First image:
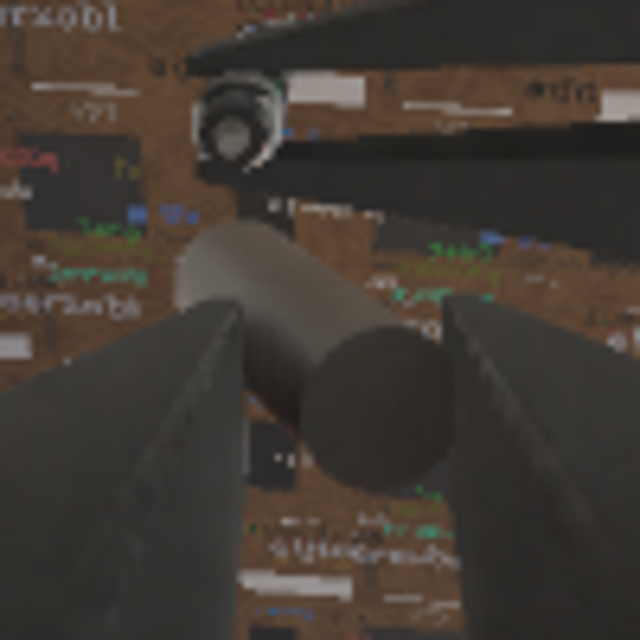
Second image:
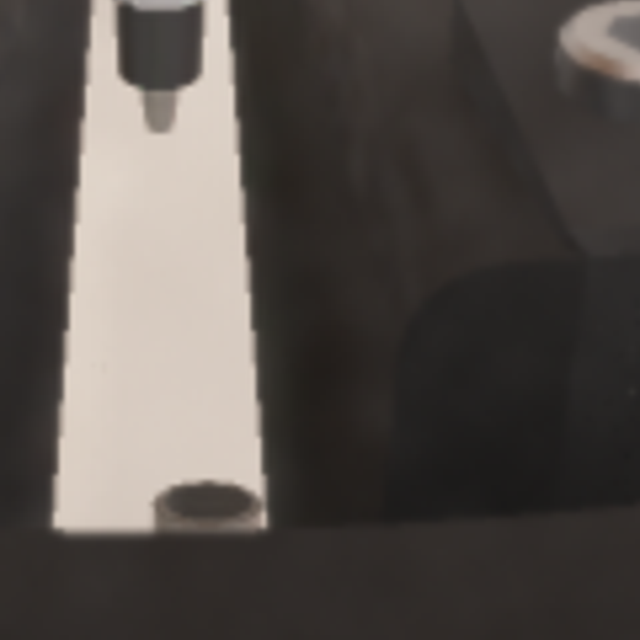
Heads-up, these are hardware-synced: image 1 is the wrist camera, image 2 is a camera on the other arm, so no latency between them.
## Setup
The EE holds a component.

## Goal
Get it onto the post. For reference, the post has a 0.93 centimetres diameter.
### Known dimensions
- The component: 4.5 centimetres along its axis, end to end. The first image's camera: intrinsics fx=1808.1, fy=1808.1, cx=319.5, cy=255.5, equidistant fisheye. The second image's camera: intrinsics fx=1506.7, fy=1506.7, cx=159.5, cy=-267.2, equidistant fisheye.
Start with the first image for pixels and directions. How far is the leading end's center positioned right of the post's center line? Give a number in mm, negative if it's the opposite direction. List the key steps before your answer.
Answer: Leading end at [237, 283], post at [229, 145]
Gap along the axis ≈ 48.7 mm
Pushed straight on, it lands at [258, 188]
Its miss has a component of 28.1 px right
Scale that way ≈ 8.12 px/mm
Offset = 28.1 / 8.12 = 3.5 mm
So: 3.5
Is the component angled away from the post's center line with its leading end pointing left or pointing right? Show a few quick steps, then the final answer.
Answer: Leading end at [237, 283]
30 mm back along its center line: [325, 359]
If it were straight, that would be at [218, 371]
The difference has a component of 106.2 px right
At about 12.32 px/mm, that's 106.2 / 12.32 = 8.6 mm
Its rear end leans asin(8.6 / 30) = 17° that way, so its leading end points left
So: left
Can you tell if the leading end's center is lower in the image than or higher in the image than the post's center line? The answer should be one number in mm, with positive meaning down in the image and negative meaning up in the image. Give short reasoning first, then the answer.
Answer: Leading end at [237, 283], post at [229, 145]
Gap along the axis ≈ 48.7 mm
Pushed straight on, it lands at [258, 188]
Its miss has a component of 43.0 px down in the image
Scale that way ≈ 8.0 px/mm
Offset = 43.0 / 8.0 = 5.4 mm
So: 5.4
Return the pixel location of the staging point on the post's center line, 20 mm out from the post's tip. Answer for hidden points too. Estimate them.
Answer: [219, 174]
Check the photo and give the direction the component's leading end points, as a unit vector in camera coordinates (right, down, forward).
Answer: [-0.28, -0.19, 0.94]
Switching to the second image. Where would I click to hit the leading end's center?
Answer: [208, 501]
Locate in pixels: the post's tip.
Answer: [160, 127]
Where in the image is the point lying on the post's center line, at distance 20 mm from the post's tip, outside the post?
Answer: [160, 288]
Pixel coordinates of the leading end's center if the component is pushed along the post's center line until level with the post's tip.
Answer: [215, 141]
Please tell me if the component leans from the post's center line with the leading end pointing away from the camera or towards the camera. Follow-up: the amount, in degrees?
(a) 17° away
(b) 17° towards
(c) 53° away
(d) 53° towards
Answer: a
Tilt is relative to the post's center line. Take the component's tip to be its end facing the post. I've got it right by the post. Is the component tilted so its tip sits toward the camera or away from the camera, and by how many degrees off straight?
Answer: Tip away from the camera, 17°
